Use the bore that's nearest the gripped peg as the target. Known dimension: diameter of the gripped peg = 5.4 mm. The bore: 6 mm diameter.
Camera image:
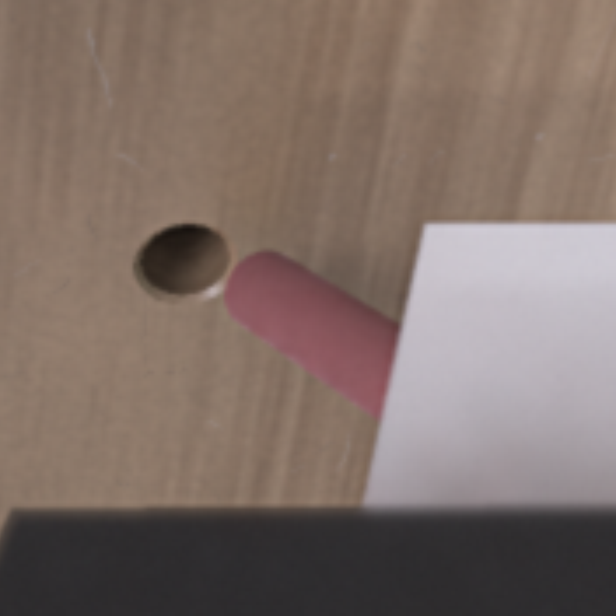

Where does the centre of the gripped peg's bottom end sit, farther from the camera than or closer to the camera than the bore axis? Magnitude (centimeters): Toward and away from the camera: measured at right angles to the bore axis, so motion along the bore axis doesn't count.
Closer, 0.01 cm
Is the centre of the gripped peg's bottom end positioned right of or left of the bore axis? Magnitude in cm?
Right, 0.46 cm
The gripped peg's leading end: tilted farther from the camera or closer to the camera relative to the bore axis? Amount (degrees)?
Farther, 15°
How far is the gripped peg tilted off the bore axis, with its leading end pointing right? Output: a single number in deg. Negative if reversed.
-21
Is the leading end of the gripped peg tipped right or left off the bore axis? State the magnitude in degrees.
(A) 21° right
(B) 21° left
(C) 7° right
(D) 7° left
B
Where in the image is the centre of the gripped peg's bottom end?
(262, 289)
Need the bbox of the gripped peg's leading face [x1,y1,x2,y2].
[224, 250, 299, 328]
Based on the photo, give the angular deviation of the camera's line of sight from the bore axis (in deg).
36°
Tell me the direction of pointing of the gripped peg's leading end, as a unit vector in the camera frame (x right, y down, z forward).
[-0.63, -0.21, 0.75]
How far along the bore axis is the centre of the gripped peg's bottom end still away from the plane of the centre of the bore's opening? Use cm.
0.45 cm
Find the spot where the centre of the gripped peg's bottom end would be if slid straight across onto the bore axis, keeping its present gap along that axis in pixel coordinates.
(191, 303)
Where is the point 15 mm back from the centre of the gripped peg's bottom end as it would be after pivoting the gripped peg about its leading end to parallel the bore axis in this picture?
(290, 438)
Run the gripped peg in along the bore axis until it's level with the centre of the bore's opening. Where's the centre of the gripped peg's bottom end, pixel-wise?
(255, 250)
